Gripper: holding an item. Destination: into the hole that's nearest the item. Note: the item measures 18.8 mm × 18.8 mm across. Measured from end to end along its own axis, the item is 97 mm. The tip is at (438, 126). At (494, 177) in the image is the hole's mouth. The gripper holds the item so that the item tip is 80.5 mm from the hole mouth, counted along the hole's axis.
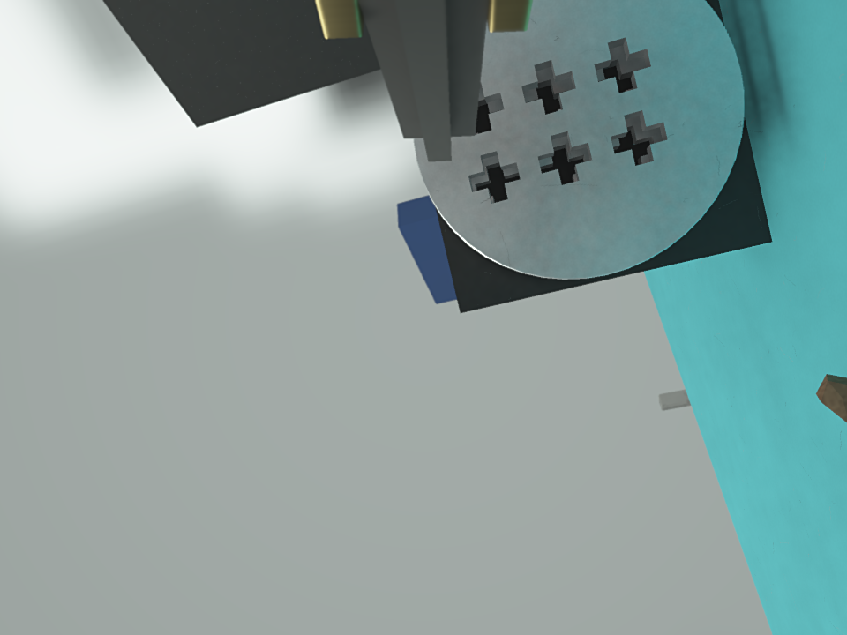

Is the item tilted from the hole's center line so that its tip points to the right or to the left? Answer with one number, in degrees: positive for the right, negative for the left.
-8
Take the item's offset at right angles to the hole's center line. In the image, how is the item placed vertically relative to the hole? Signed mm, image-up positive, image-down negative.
+1.2 mm
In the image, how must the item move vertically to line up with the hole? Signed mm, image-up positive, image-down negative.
-1.2 mm
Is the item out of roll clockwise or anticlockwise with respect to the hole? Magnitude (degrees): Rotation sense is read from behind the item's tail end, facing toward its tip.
clockwise, 11°
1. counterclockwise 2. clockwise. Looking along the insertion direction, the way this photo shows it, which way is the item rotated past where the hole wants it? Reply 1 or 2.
2
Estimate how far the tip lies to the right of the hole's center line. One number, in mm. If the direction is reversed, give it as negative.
-8.3
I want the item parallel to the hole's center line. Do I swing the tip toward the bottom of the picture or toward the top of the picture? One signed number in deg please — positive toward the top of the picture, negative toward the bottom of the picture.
2
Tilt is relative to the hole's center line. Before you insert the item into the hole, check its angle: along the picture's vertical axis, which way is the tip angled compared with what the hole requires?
Down
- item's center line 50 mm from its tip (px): (430, 49)
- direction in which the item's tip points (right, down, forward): [0.05, -0.02, 1.00]
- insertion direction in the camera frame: [0.19, -0.07, 0.98]
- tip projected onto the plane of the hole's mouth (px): (472, 174)
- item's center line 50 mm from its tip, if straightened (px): (394, 62)
